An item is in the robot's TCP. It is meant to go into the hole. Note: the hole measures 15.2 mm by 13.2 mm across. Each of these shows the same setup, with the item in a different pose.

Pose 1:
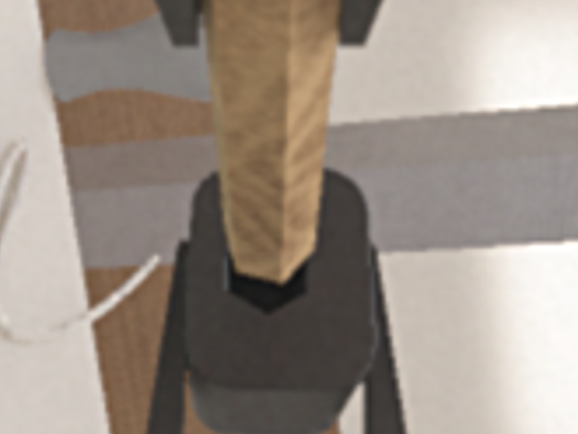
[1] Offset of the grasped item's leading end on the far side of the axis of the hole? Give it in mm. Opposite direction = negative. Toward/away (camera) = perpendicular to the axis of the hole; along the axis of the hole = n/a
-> 1.8

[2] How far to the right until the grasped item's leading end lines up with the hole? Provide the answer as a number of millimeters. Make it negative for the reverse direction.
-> 0.4

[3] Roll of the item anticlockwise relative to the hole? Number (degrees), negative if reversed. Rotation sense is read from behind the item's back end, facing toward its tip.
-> 16

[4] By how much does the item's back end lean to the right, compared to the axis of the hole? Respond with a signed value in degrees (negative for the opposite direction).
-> -3
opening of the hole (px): (267, 268)
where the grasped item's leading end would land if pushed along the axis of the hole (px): (266, 258)

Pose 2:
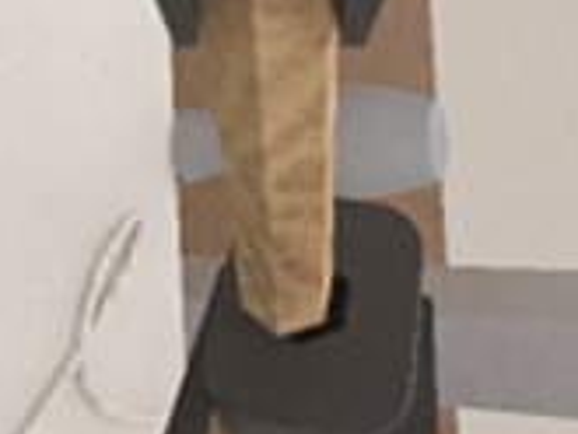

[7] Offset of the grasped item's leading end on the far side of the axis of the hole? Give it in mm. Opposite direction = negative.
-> 0.4

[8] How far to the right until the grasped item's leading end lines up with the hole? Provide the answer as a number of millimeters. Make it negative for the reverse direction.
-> 2.8

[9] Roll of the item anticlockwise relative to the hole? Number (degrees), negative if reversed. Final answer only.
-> -1

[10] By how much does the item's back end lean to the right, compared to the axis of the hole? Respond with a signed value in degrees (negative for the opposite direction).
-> 0
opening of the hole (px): (304, 298)
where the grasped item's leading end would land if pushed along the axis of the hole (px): (286, 295)

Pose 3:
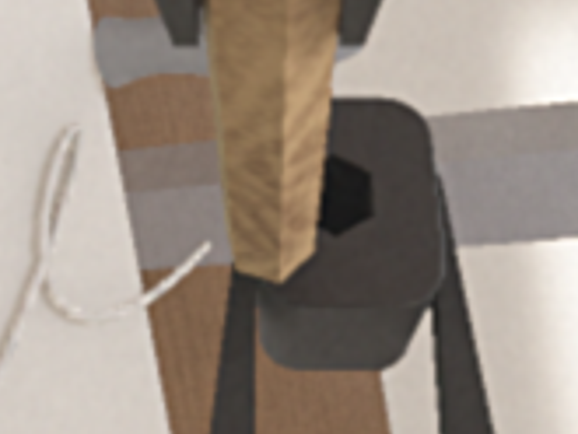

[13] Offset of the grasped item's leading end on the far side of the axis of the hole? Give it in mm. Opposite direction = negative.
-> -11.0

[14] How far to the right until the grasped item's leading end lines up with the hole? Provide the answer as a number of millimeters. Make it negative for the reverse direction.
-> 10.2

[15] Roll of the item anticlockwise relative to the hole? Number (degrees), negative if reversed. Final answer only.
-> 14

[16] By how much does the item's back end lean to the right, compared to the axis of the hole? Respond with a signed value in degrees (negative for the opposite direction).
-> 0
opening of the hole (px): (334, 193)
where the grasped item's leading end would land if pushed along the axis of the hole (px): (268, 249)

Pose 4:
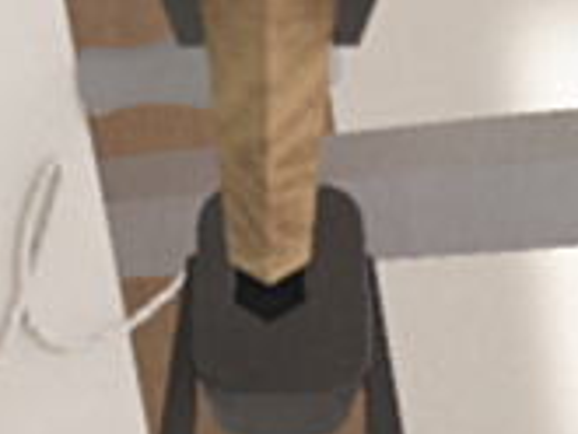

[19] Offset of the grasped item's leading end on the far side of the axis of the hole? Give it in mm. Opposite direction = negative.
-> 0.0

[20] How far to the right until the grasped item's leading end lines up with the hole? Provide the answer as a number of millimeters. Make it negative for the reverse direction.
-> 0.0

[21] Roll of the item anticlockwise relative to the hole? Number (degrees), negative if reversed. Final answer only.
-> 0

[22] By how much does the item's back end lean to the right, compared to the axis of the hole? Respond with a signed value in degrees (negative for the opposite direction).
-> 0
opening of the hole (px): (268, 279)
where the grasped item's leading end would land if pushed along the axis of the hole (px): (268, 279)

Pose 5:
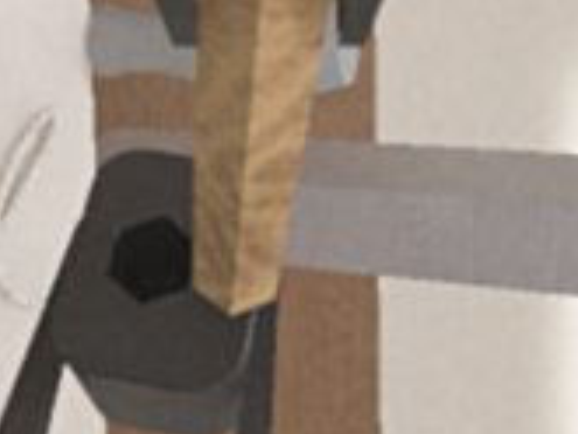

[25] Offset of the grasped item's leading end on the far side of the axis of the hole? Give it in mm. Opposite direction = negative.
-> -4.9

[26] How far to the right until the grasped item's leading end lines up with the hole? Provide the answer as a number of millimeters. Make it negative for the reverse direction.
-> -13.2

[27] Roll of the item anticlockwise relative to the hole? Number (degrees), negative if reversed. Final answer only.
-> 3

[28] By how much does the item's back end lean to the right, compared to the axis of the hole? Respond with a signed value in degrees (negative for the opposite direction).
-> 3
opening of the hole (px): (152, 257)
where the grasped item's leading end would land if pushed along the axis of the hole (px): (237, 276)

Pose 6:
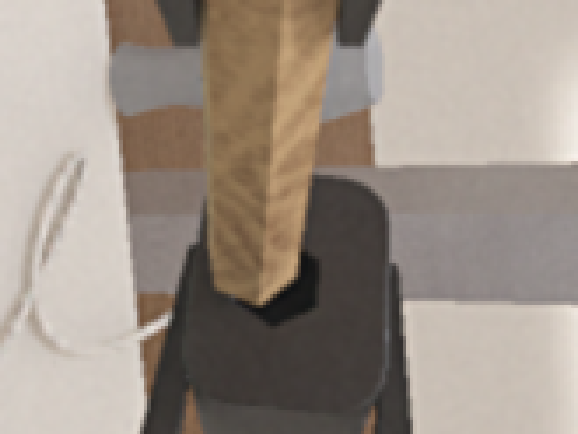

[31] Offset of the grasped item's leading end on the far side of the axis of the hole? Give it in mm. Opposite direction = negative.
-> 2.6

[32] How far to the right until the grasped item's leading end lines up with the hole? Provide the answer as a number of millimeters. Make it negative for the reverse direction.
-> 3.9

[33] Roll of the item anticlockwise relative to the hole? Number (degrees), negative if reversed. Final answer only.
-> 16

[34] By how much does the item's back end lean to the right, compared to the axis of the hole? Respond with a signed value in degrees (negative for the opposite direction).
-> 2
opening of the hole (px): (276, 278)
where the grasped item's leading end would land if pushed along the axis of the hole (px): (251, 262)
